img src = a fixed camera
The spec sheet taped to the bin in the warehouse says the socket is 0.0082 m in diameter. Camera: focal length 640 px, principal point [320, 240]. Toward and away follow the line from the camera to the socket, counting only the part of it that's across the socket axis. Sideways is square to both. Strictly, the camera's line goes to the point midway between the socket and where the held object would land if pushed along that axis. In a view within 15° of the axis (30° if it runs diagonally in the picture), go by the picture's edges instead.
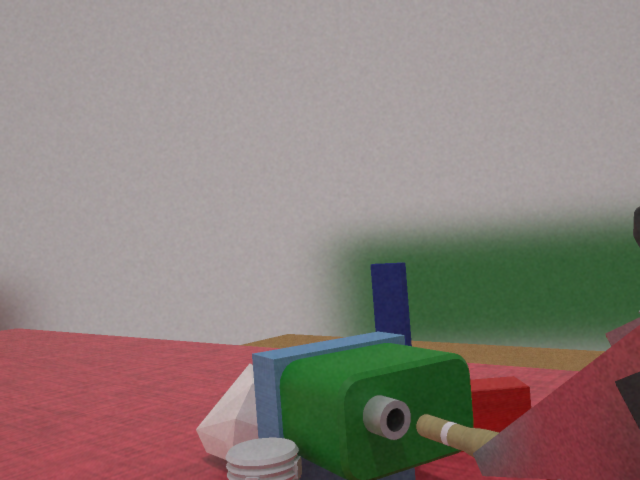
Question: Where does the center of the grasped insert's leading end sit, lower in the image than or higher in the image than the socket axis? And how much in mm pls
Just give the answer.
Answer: 1.3 mm higher

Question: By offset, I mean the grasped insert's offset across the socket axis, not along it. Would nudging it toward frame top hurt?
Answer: Yes

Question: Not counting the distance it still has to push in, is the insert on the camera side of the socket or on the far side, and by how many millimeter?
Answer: On the camera side, 1.3 mm.

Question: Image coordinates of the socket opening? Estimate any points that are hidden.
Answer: [395, 419]

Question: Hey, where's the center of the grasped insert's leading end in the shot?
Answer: [424, 425]

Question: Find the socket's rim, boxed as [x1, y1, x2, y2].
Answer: [386, 408, 404, 431]

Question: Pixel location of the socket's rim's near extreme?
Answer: [386, 417]

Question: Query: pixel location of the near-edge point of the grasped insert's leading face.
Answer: [416, 422]

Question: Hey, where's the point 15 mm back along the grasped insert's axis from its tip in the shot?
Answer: [457, 436]

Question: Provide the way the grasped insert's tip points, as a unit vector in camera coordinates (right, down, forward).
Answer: [-0.54, 0.01, 0.84]

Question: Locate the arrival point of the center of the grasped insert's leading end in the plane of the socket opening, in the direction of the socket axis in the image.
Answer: [393, 415]
